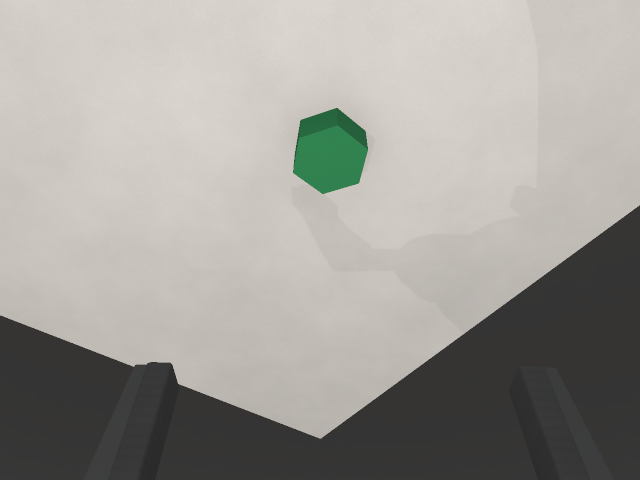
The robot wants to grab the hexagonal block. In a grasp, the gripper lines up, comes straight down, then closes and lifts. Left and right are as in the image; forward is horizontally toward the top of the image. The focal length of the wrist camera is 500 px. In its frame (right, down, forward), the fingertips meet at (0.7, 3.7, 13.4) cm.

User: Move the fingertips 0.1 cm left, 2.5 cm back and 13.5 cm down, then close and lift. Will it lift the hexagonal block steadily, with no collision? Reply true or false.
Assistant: false

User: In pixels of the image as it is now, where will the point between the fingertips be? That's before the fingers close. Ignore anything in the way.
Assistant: (333, 182)

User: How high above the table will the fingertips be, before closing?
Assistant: 0.7 cm

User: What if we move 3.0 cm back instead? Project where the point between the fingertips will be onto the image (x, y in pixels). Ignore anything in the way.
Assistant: (341, 436)

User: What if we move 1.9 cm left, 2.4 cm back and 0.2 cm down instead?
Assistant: (279, 419)

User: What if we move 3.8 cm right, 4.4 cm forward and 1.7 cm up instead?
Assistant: (556, 309)

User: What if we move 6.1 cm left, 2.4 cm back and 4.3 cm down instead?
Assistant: (173, 315)

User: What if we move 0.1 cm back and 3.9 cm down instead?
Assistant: (340, 278)

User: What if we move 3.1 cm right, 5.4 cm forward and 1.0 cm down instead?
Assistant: (492, 188)

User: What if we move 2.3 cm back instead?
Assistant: (341, 423)

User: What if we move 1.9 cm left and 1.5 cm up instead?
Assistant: (268, 428)
